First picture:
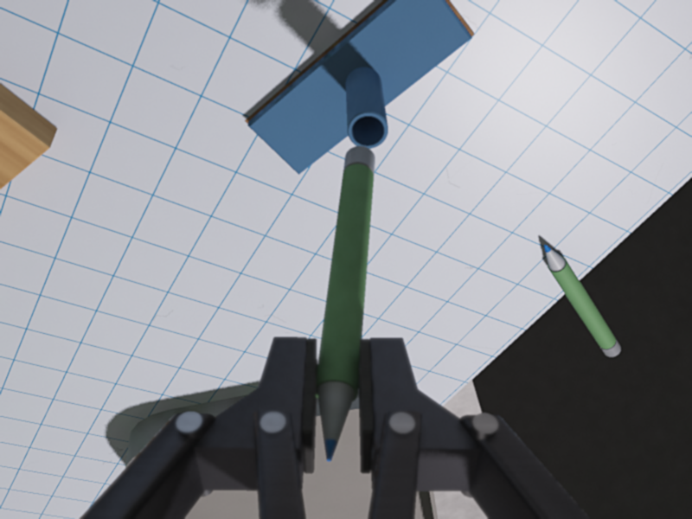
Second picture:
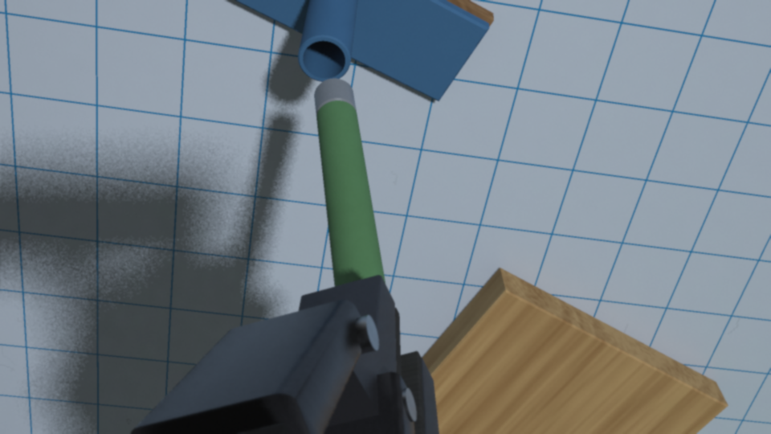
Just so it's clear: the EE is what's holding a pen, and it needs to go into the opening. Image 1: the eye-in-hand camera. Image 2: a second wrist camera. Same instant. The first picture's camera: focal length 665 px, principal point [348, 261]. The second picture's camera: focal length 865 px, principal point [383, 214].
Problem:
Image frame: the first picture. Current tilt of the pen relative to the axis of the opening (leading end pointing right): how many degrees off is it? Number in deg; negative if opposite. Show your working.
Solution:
Leading end at [360, 156]
50 mm back along its center line: [347, 276]
If it were straight, that would be at [367, 257]
The difference has a component of 21.0 px left
At about 4.15 px/mm, that's 21.0 / 4.15 = 5.1 mm
Its tail end leans asin(5.1 / 50) = 6° that way, so its leading end points right
Answer: +6
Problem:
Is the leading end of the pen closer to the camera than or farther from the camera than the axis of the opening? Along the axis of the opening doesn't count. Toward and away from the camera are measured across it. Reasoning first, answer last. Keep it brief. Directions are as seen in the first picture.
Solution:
The first picture: leading end at [360, 156], opening at [367, 131]
The second picture: leading end at [333, 92], opening at [324, 59]
Let g be the gap along the axis, d the offset away from the first picture's camera, and s the offset to the right in the first picture
s ≈ -2.9 mm
In the first picture it looks 7.2 mm out along the axis: 0.44 g + 0.9 d + 0.01 s = 7.2
In the second picture it looks 7.0 mm out along the axis: 0.49 g - 0.52 d - 0.7 s = 7.0
Solving: g = 12.3 mm, d = 2.0 mm
Answer: farther
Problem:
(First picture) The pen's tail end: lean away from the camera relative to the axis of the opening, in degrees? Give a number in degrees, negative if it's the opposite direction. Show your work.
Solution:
Leading end at [360, 156]
50 mm back along its center line: [347, 276]
If it were straight, that would be at [367, 257]
The difference has a component of 19.0 px farther from the camera
At about 3.28 px/mm, that's 19.0 / 3.28 = 5.8 mm
Its tail end leans asin(5.8 / 50) = 7° that way, so its leading end points closer to the camera
Answer: +7
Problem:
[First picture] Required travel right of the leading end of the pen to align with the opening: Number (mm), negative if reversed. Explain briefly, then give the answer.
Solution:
Leading end at [360, 156], opening at [367, 131]
Gap along the axis ≈ 12.3 mm
Pushed straight in, it lands at [359, 137]
Its miss has a component of 9.4 px left
Scale that way ≈ 3.21 px/mm
Offset = 9.4 / 3.21 = 2.9 mm
Answer: +2.9
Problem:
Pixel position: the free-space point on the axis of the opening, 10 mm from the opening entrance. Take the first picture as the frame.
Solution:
[369, 146]
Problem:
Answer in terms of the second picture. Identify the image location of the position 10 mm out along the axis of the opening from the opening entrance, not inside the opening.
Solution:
[320, 81]
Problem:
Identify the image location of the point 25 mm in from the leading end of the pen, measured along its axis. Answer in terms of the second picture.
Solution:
[342, 158]
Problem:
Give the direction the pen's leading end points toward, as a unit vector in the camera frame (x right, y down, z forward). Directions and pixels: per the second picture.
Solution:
[-0.12, -0.66, 0.74]
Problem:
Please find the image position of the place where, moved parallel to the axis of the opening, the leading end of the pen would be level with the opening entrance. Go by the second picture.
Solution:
[337, 66]
